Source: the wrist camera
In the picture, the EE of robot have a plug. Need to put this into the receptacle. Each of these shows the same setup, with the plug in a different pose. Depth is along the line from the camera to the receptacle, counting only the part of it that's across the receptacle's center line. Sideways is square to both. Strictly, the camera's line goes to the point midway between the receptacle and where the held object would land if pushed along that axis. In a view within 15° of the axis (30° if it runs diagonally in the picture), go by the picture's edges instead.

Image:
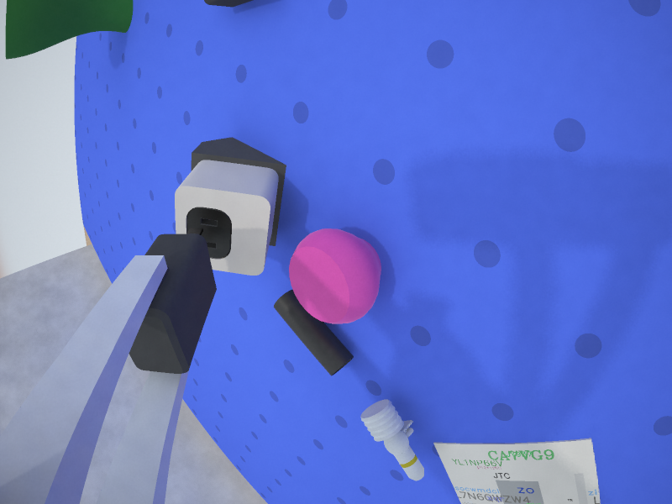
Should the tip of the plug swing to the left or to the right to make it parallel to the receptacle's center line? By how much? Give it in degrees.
1° left
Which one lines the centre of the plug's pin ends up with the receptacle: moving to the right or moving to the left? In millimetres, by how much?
2.4 mm right
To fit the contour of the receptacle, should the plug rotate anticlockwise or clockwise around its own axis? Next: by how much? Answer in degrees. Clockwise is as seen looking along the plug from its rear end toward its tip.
11° clockwise
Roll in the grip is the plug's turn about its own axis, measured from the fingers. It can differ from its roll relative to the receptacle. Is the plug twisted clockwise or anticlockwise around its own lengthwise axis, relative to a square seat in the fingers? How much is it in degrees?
0°
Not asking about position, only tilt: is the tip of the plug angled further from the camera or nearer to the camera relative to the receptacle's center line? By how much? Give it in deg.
0°
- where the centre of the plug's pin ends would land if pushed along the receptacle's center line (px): [203, 233]
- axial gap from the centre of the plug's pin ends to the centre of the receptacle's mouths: 7.0 mm

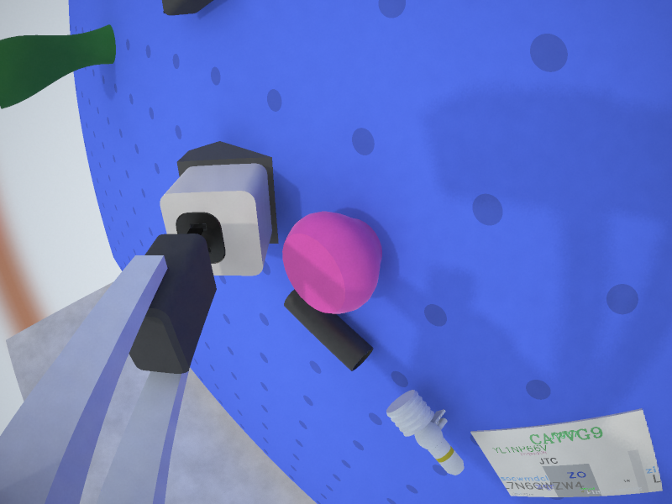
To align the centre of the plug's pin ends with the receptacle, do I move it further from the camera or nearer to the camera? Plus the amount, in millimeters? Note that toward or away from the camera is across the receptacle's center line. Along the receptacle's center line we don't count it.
0.0 mm
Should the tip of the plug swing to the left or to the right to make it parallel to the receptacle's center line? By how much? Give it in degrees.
0°
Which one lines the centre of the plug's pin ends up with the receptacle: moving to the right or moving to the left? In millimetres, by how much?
0.0 mm
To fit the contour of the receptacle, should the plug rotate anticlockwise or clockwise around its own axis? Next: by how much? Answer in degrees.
0°
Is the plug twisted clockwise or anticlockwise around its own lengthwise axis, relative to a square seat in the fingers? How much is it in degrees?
0°
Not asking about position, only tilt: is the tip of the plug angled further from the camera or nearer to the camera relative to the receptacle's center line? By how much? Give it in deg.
0°
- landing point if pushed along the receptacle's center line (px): [200, 239]
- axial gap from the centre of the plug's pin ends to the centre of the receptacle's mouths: 1.8 mm

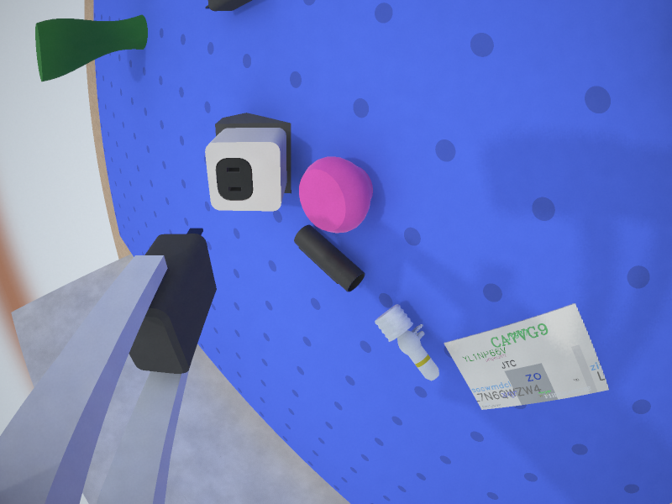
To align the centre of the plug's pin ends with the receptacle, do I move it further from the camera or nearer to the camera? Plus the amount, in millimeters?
4.3 mm nearer
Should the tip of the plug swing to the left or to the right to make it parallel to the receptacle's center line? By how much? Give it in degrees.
0°
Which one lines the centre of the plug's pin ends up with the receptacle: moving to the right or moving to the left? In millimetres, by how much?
0.1 mm right
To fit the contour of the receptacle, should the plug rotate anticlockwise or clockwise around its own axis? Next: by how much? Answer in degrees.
2° clockwise
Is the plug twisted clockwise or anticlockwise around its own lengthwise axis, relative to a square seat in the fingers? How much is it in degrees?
0°
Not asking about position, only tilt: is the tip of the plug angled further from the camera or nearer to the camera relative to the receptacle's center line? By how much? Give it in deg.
0°
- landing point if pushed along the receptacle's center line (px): [230, 185]
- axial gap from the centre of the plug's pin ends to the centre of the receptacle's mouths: 63.9 mm

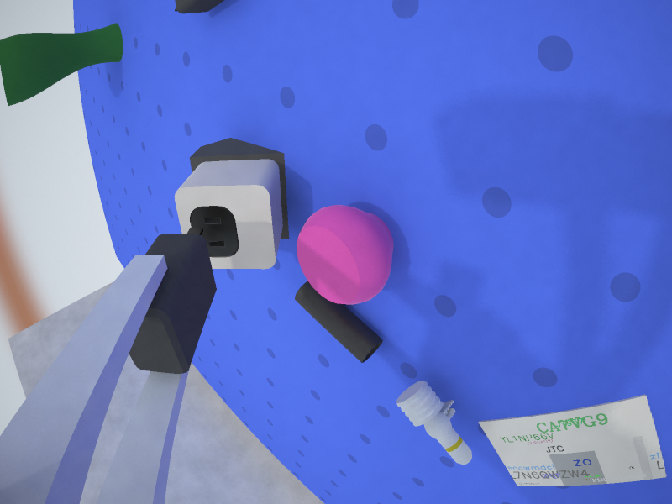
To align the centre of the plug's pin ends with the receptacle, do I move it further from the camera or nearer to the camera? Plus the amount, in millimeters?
3.3 mm nearer
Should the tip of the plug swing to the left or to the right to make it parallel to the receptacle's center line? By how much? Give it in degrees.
0°
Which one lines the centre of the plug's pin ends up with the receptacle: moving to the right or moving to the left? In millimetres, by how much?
4.4 mm right
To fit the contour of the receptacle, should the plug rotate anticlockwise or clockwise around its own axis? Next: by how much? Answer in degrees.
0°
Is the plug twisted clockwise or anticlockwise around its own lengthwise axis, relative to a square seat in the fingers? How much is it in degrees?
0°
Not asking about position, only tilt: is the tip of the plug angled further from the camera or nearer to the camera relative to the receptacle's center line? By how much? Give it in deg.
0°
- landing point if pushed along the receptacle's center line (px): [203, 233]
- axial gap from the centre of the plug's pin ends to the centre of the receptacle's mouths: 6.9 mm

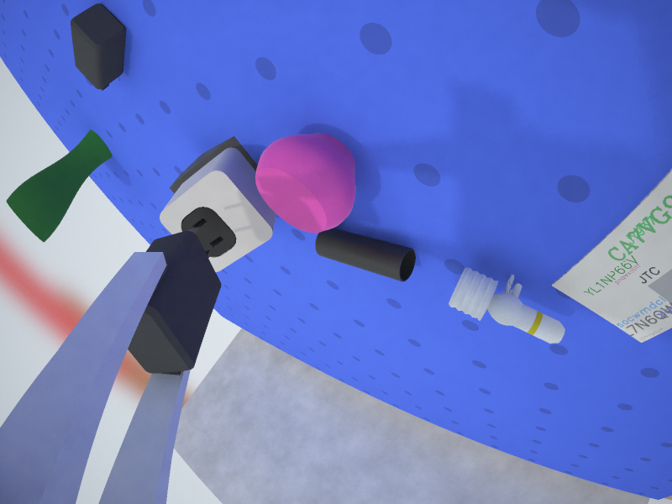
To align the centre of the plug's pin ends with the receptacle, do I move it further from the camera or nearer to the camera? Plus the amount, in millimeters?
4.6 mm further
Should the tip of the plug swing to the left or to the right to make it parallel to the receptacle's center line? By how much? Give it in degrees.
2° left
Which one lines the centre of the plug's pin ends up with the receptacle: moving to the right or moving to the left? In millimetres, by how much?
2.3 mm right
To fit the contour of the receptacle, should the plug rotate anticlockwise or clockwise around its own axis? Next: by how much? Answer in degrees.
19° anticlockwise
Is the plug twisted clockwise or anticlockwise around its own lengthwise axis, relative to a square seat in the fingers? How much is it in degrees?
14° anticlockwise
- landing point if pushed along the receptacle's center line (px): [207, 224]
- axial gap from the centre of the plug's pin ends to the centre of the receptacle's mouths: 15.5 mm

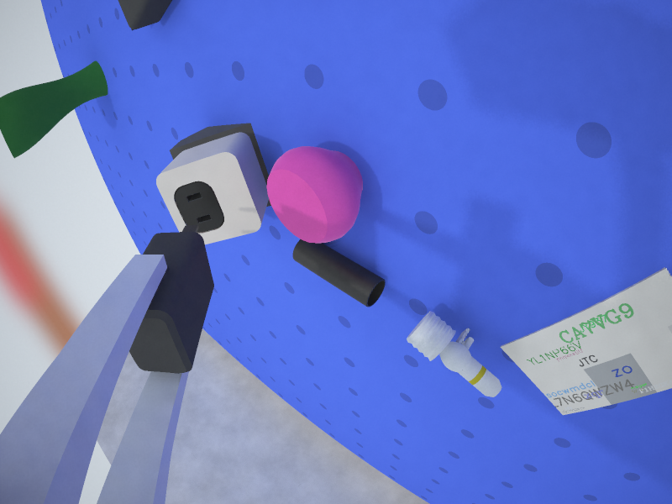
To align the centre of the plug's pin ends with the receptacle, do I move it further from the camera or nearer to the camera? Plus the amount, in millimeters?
1.4 mm nearer
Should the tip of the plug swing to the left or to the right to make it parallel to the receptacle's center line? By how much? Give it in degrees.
2° right
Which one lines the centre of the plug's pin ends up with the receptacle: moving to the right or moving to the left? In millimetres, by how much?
5.5 mm left
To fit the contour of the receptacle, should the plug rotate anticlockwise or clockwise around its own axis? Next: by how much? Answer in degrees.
14° anticlockwise
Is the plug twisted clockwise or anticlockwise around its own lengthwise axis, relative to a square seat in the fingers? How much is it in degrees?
0°
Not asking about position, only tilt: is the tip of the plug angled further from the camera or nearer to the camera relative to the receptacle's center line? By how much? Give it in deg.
0°
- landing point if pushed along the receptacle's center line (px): [207, 215]
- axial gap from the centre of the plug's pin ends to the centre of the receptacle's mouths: 21.1 mm

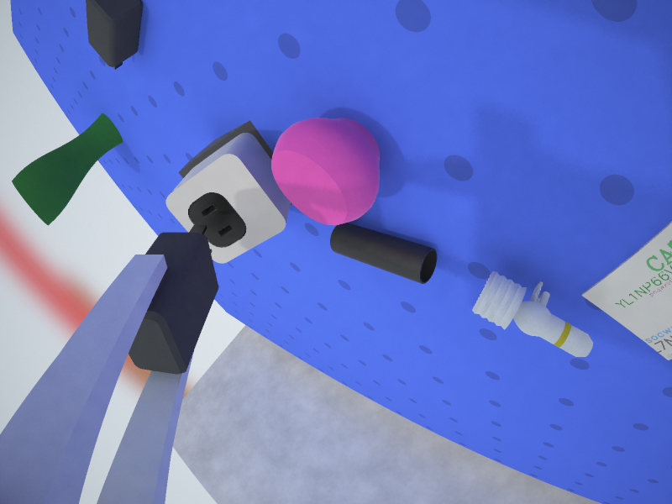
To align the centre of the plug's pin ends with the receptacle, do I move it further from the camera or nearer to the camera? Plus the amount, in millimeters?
5.4 mm nearer
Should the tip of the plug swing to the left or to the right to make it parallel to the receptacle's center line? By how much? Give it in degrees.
1° left
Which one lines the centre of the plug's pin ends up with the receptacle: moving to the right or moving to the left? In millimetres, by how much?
1.8 mm right
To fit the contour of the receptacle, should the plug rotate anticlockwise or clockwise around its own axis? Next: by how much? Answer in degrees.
31° anticlockwise
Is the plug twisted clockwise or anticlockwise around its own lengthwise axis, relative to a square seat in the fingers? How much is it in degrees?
0°
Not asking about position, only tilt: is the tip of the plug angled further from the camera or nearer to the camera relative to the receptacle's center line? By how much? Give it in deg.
2° nearer
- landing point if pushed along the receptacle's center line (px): [209, 227]
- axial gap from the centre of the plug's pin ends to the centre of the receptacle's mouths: 9.6 mm

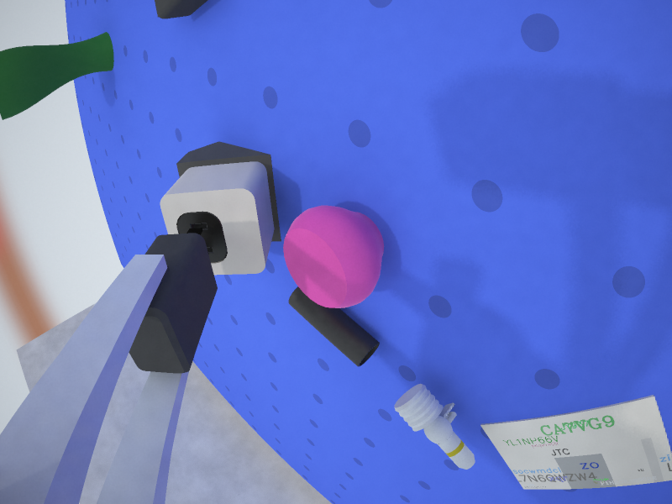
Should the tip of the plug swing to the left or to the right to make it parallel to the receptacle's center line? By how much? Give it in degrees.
0°
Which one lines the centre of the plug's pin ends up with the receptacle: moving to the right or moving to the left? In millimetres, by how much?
0.5 mm right
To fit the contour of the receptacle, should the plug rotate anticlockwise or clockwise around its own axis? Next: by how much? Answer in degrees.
0°
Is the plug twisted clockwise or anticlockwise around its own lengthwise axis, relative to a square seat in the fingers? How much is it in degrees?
2° anticlockwise
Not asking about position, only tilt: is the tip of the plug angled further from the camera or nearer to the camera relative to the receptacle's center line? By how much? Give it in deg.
0°
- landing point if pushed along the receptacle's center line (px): [200, 238]
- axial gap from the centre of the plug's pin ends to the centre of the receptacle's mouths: 2.1 mm
